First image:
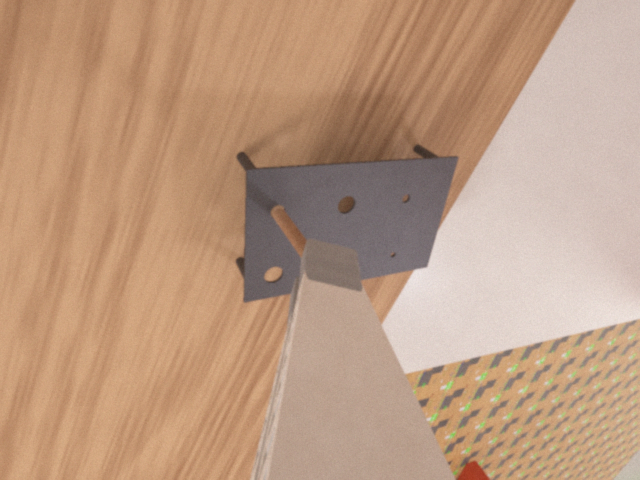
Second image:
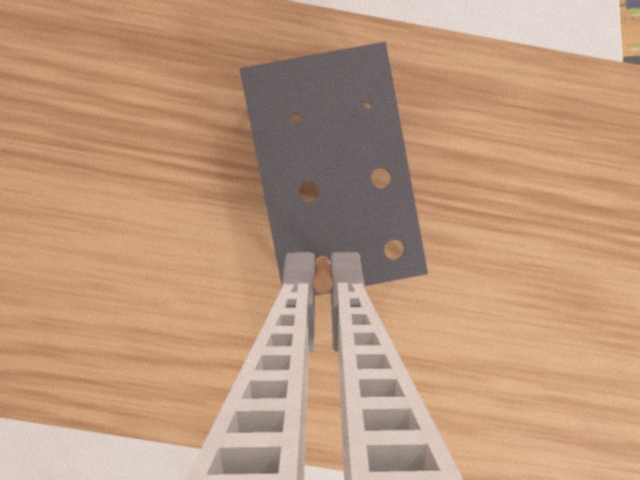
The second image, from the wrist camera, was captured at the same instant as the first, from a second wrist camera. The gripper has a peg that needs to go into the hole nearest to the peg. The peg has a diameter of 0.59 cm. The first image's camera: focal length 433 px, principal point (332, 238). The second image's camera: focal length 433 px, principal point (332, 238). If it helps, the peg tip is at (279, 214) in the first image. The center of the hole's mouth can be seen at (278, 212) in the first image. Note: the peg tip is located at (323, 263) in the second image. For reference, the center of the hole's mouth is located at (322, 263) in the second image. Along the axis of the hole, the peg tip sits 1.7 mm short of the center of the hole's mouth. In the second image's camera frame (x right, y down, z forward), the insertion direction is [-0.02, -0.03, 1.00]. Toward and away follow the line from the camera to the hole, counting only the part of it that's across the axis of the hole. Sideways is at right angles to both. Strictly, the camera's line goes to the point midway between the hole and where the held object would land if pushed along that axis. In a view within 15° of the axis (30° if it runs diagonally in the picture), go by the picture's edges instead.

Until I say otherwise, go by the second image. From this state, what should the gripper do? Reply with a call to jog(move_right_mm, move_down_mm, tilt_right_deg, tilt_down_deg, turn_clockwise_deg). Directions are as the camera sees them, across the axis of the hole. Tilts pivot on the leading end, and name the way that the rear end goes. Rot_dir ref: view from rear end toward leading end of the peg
jog(-0.1, 0.0, 0, 0, 0)
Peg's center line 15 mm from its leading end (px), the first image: (291, 230)
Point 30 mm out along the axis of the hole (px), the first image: (303, 247)
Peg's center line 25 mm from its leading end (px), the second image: (322, 268)
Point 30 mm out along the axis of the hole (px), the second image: (322, 269)
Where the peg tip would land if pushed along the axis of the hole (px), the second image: (323, 263)
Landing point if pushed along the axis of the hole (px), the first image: (277, 212)
